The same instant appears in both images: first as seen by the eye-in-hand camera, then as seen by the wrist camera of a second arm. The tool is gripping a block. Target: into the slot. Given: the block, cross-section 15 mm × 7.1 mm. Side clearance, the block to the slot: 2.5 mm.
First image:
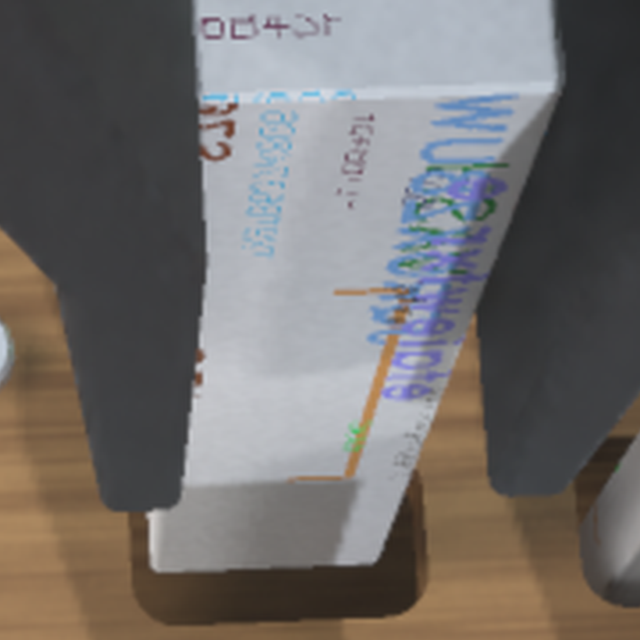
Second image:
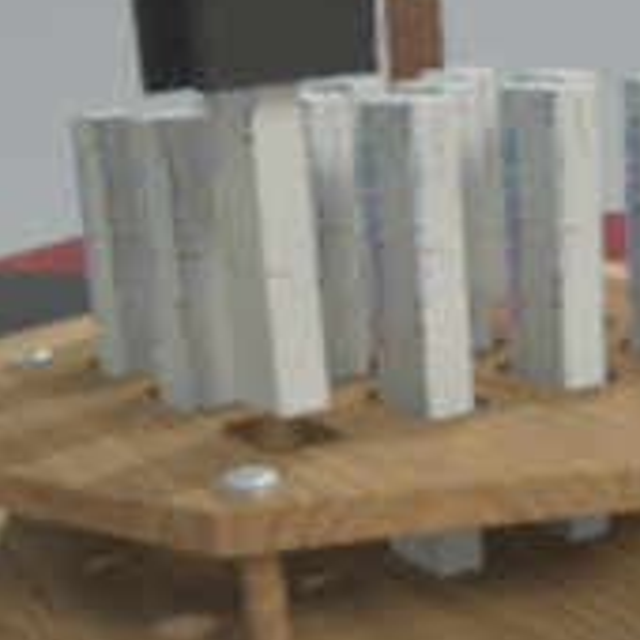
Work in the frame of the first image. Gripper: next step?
It's lined up and straight, so slide it straight in.
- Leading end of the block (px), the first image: (262, 517)
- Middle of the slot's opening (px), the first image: (277, 534)
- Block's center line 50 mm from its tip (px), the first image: (335, 193)
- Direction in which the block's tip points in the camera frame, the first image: [-0.04, 0.17, 0.98]
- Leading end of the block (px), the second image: (281, 402)
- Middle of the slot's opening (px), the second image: (280, 431)
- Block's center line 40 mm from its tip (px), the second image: (251, 103)
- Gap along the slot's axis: 0.43 cm
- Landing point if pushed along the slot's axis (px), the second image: (284, 433)
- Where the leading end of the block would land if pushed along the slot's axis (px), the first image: (257, 536)
